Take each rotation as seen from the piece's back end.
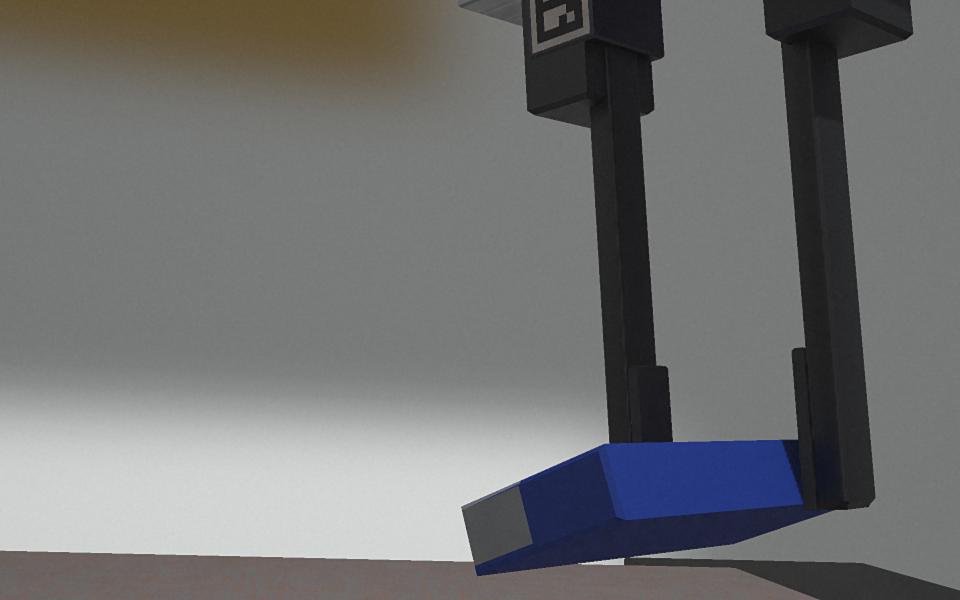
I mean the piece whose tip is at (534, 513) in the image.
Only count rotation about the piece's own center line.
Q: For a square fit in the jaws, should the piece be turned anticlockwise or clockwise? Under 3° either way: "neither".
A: anticlockwise

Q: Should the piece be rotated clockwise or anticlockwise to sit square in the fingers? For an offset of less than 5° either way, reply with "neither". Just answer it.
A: anticlockwise
